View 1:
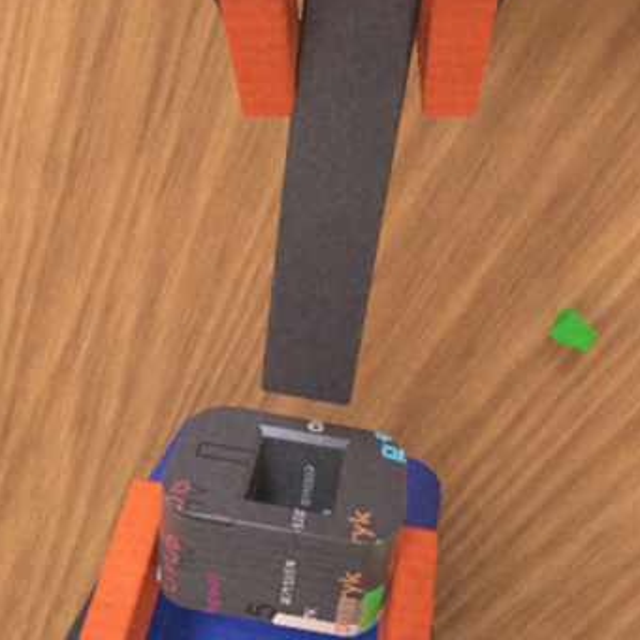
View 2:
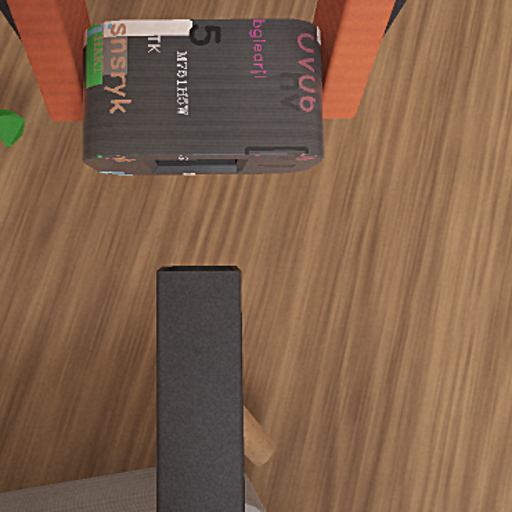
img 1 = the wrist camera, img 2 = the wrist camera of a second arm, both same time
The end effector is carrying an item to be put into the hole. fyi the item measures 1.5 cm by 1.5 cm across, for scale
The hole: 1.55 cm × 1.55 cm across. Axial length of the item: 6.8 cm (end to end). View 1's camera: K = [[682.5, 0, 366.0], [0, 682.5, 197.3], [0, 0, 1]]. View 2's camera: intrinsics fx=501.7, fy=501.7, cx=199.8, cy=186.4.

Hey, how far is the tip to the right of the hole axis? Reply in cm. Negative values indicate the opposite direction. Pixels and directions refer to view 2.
0.03
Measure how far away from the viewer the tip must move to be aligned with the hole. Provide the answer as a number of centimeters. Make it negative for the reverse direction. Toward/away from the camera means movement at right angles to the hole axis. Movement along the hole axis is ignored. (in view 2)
-0.34
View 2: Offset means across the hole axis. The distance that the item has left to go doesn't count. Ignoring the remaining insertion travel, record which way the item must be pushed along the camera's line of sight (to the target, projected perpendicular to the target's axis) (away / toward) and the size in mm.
Toward, 3.4 mm
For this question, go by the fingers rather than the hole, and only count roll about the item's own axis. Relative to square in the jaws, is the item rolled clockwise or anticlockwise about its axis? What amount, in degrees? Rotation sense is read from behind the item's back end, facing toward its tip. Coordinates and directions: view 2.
5.1° clockwise
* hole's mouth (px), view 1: [297, 467]
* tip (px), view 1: [311, 370]
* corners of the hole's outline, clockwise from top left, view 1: [264, 430], [344, 444], [335, 510], [244, 494]
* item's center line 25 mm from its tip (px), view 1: [329, 242]
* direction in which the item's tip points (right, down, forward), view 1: [-0.15, 0.91, 0.39]
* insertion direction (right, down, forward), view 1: [-0.15, 0.91, 0.39]
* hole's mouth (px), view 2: [196, 166]
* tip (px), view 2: [199, 268]
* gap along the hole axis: 1.90 cm
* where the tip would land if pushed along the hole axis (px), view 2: [198, 168]
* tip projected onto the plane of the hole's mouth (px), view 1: [299, 453]
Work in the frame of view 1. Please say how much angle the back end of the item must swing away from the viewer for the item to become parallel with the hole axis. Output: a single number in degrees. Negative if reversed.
0.0
